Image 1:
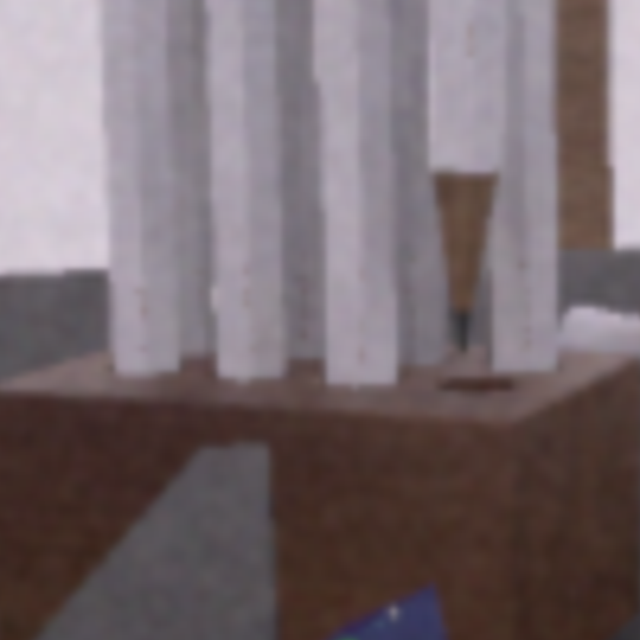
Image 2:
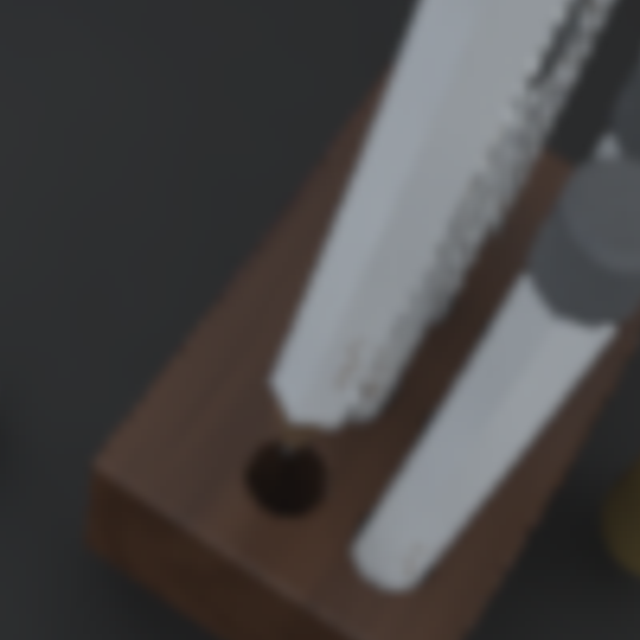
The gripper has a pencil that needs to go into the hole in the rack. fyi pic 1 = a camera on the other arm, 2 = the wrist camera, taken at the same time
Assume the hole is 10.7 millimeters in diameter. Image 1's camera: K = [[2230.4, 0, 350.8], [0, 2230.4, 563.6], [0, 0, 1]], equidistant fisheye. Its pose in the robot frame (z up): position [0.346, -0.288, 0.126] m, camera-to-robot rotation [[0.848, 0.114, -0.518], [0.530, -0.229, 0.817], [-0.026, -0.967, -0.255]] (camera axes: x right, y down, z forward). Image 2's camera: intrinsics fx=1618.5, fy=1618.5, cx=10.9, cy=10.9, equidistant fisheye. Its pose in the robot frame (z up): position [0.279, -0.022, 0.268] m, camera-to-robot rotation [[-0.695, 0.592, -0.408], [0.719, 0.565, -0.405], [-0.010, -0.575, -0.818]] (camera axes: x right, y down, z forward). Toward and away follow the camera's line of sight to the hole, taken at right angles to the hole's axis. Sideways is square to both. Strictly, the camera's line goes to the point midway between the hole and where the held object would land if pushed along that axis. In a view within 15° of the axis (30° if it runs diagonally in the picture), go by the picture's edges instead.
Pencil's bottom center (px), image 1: (461, 353)
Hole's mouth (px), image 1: (477, 384)
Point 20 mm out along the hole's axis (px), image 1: (474, 228)
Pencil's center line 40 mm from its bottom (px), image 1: (468, 36)
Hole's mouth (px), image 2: (288, 476)
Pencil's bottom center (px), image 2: (285, 449)
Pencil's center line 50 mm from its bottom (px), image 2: (363, 292)
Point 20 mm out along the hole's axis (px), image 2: (314, 420)
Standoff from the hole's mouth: 4.3 mm
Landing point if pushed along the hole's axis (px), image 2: (281, 460)
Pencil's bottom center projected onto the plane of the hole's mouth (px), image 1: (461, 386)
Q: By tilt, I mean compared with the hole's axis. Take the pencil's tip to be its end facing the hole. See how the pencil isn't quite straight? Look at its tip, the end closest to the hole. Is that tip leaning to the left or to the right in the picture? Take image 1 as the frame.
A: Left
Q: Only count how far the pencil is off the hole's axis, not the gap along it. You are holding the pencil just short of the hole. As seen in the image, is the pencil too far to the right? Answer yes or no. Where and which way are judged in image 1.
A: No
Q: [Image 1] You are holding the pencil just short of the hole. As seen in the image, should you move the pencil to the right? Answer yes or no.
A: Yes
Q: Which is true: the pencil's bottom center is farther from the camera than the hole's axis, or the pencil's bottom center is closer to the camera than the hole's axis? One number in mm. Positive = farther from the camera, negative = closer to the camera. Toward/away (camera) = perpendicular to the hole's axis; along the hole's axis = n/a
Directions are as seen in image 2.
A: +1.6
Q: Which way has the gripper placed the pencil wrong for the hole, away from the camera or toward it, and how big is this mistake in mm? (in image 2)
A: Away from the camera, 1.6 mm.
